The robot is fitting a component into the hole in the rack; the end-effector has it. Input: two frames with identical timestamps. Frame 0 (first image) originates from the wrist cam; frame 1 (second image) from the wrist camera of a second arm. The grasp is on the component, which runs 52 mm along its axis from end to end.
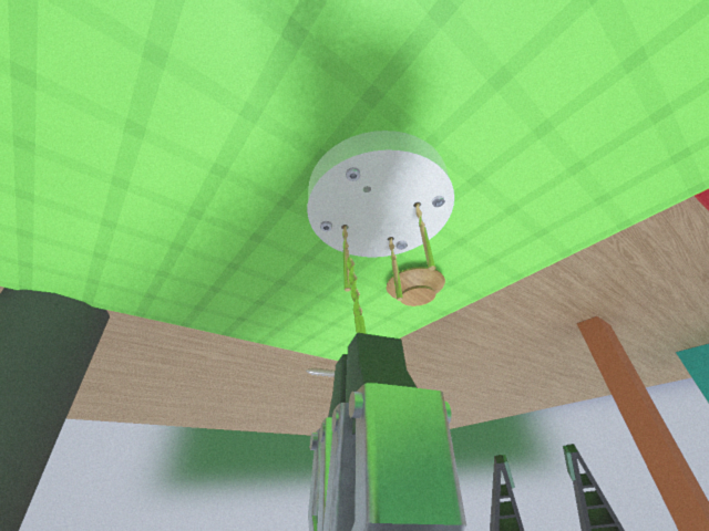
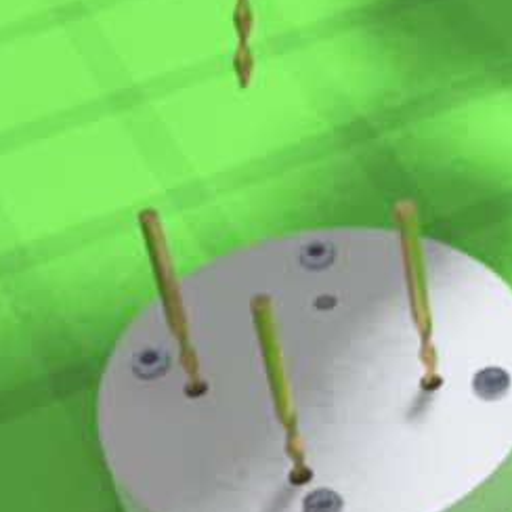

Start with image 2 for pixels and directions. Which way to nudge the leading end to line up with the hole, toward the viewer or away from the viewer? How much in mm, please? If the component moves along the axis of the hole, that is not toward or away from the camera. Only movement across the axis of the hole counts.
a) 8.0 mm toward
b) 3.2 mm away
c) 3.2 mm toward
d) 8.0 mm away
a
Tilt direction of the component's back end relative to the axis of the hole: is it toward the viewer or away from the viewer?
away
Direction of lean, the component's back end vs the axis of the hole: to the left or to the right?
right
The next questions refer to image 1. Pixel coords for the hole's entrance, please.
(367, 189)
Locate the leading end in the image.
(350, 259)
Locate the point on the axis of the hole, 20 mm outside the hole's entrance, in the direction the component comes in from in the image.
(370, 220)
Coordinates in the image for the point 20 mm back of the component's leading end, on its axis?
(356, 298)
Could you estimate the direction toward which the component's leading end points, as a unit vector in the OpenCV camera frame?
[-0.11, -0.65, 0.75]
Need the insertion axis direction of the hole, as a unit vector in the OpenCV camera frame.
[-0.05, -0.81, 0.58]
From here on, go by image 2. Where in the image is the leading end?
(242, 84)
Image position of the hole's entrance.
(325, 302)
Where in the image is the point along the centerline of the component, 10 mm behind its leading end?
(242, 27)
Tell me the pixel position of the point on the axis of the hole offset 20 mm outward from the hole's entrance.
(308, 216)
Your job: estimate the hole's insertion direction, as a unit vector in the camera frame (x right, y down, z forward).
[0.03, 0.71, 0.71]
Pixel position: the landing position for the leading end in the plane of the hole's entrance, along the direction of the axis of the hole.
(285, 278)
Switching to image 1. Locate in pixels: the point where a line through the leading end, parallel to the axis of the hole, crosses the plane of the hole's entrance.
(346, 185)
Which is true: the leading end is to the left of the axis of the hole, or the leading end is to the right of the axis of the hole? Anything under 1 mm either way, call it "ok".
left
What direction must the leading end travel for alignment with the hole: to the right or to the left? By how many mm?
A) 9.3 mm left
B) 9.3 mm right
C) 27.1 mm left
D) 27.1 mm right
B
